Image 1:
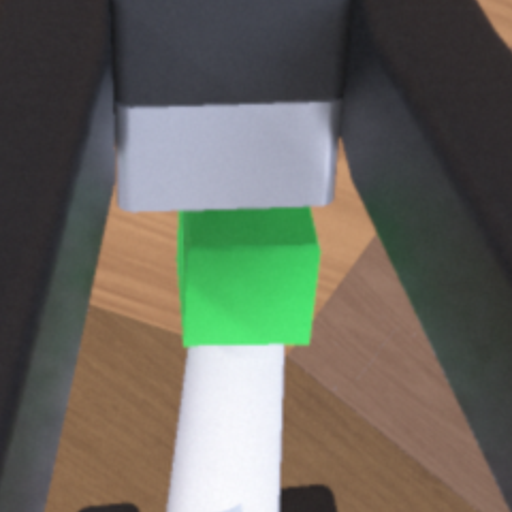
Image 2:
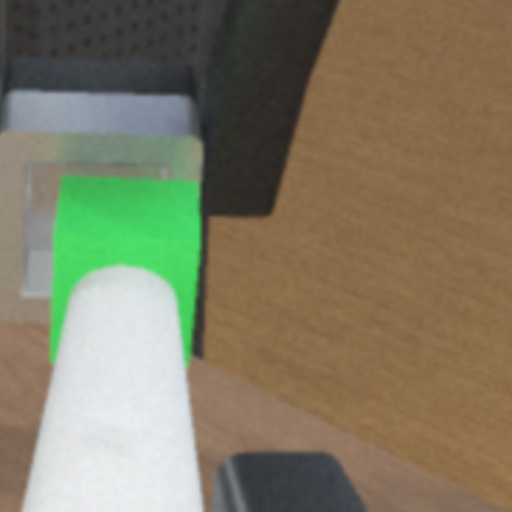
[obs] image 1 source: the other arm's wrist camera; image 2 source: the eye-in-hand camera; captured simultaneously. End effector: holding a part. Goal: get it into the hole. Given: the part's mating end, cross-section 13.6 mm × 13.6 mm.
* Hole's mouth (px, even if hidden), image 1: [217, 145]
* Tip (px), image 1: [247, 204]
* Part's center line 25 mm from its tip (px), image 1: [234, 368]
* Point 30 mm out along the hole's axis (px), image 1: [212, 354]
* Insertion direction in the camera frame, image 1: [-0.01, -0.85, -0.53]
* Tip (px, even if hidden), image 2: [125, 238]
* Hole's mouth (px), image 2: [94, 232]
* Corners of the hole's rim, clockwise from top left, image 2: [27, 164], [167, 168], [158, 297], [25, 293]
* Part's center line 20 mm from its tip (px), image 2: [121, 333]
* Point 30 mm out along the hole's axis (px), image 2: [92, 365]
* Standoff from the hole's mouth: 6.3 mm
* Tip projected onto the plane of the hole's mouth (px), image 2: [125, 214]
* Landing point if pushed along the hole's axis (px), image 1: [249, 156]
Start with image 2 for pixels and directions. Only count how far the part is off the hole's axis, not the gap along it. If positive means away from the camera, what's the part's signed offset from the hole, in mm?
-2.0 mm
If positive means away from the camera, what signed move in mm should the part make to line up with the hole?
+2.0 mm
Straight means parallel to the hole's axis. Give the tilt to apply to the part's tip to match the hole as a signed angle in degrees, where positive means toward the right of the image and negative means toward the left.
-1.7°
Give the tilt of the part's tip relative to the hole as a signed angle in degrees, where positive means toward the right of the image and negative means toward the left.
+1.7°
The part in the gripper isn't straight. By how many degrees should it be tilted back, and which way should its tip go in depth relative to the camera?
2.0°, tip away from the camera
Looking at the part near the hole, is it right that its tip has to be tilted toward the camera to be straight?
No
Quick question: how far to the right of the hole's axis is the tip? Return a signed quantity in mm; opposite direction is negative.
+3.3
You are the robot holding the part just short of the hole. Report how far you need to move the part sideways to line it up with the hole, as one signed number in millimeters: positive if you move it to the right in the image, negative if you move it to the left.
-3.3 mm
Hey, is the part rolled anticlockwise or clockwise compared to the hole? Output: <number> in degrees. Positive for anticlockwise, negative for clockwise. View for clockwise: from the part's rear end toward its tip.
0.0
